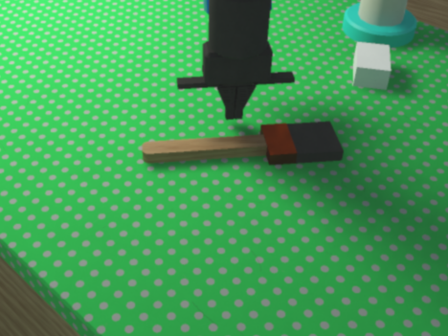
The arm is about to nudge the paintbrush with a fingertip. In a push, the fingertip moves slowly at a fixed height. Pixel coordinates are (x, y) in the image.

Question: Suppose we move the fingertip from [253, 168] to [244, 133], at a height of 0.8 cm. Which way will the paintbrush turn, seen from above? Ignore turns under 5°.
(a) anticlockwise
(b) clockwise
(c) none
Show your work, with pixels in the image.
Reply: In the image, it goes mostly up.
The center of mass is at [260, 144].
The push's line passes left of the center of mass.
Pushing up, left of the center of mass, turns it clockwise.
Answer: b
